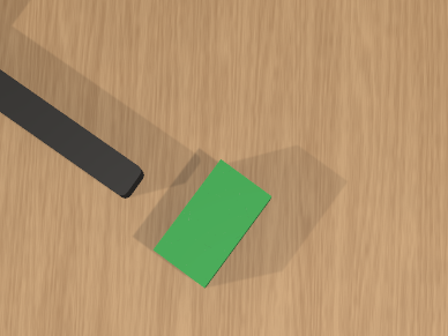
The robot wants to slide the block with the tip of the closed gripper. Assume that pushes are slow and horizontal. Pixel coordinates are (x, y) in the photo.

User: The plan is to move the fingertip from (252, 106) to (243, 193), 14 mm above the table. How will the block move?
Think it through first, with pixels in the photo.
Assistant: In the photo, it goes mostly down.
The center of mass is at (213, 224).
The push's line passes right of the center of mass.
Pushing down, right of the center of mass, turns it clockwise.
Answer: It slides, and turns clockwise by about 15° (seen from above).
